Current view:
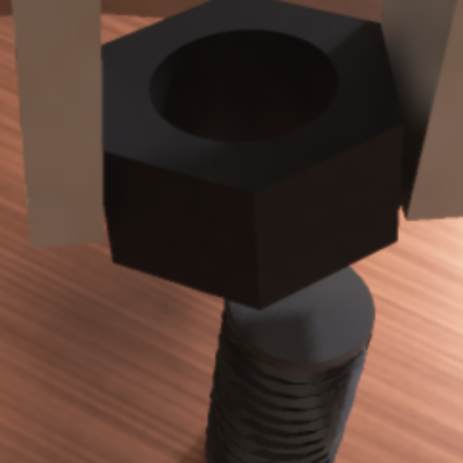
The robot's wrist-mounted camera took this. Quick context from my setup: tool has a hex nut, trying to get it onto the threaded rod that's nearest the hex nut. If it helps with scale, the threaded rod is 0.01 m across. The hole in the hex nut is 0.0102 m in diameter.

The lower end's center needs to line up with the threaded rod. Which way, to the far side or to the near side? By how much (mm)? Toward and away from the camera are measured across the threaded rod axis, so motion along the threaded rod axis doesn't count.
near side, 1 mm
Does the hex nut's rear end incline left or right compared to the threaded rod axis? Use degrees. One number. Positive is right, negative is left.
-8.8
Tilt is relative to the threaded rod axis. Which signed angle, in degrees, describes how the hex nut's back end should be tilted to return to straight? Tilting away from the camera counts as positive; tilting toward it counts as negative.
-7.3°
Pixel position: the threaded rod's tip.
(300, 303)
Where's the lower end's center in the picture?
(249, 202)
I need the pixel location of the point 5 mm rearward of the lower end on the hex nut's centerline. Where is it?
(245, 134)
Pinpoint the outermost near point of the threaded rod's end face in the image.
(291, 365)
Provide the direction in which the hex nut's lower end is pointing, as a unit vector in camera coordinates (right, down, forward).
[0.08, 0.69, 0.72]
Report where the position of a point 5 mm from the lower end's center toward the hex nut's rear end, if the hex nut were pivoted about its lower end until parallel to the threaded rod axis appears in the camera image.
(258, 143)
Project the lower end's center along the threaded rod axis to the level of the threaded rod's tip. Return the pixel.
(237, 285)
